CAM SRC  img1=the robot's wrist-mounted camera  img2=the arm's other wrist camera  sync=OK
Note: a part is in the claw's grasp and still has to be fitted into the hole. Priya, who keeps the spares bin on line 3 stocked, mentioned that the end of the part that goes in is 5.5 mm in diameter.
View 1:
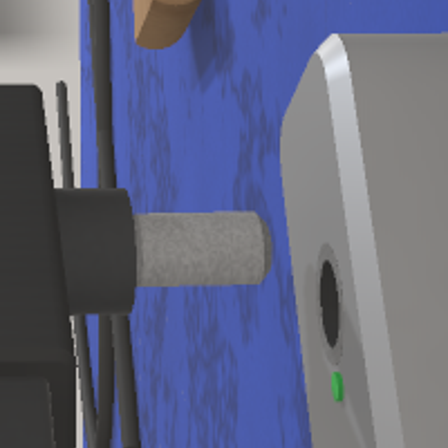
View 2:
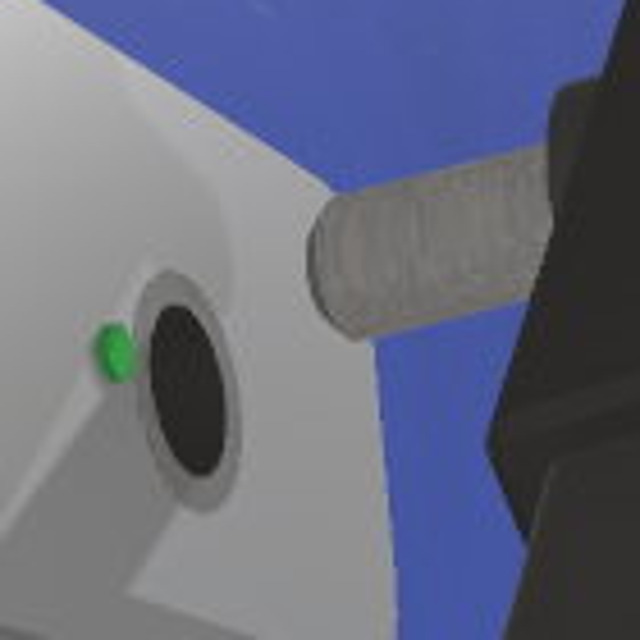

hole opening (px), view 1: [329, 303]
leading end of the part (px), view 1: [265, 247]
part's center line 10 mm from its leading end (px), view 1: [138, 250]
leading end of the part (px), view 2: [328, 273]
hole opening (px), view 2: [188, 390]
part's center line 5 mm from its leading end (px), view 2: [448, 243]
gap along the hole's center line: 0.003 m
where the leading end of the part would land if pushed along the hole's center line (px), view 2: [247, 298]
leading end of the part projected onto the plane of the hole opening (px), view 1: [308, 247]
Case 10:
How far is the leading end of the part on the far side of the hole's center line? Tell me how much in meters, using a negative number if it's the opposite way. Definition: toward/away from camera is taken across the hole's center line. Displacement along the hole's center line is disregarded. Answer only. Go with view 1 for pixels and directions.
0.006
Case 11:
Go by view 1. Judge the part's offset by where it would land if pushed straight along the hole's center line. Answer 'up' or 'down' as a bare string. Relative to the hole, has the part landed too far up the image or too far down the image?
up
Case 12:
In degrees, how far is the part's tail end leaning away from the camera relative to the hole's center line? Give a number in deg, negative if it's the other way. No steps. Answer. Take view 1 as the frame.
-4
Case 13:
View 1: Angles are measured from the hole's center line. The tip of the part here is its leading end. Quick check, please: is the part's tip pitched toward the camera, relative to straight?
No
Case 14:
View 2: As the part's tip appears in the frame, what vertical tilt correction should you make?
Tip tilted down
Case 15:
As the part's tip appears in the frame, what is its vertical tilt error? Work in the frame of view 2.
Tip tilted up
